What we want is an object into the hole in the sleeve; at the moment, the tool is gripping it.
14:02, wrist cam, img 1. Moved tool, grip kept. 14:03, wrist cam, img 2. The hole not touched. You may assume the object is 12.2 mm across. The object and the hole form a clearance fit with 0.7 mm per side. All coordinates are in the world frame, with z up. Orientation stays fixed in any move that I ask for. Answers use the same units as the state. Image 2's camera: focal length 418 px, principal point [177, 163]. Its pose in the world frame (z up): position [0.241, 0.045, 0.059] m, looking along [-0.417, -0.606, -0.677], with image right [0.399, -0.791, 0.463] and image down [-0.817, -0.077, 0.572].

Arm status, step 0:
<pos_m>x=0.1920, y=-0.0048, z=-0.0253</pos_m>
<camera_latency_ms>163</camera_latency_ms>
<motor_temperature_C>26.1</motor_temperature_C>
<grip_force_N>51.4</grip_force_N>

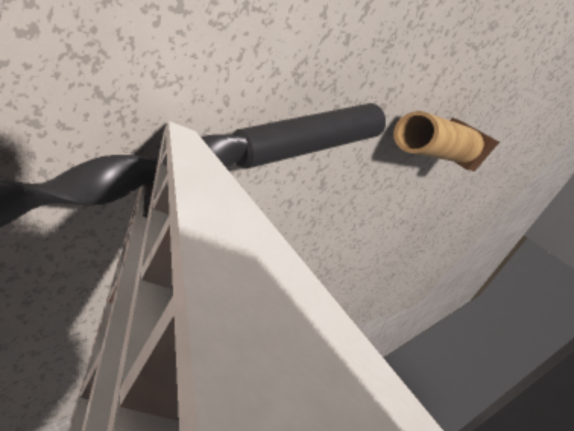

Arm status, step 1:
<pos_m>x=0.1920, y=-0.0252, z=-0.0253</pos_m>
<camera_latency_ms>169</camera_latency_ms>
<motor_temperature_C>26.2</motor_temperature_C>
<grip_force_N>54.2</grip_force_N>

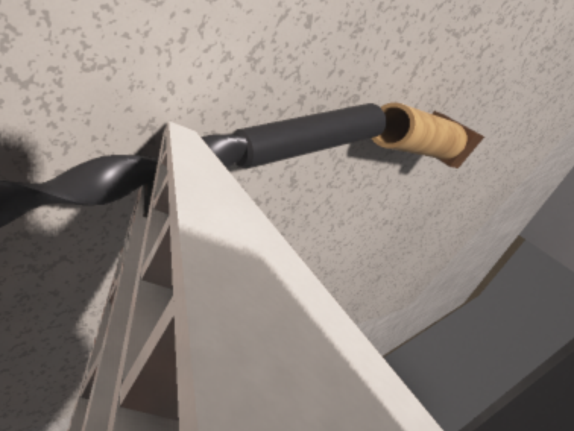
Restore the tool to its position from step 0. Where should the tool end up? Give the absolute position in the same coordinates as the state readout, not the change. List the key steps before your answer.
Now at x=0.1920, y=-0.0252, z=-0.0253
Move by x=0.0000, y=0.0204, z=0.0000
x: 0.1920 + 0.0000 = 0.1920
y: -0.0252 + 0.0204 = -0.0048
z: -0.0253 + 0.0000 = -0.0253
Answer: x=0.1920, y=-0.0048, z=-0.0253
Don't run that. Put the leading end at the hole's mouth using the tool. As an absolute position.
x=0.1920, y=-0.0372, z=-0.0247
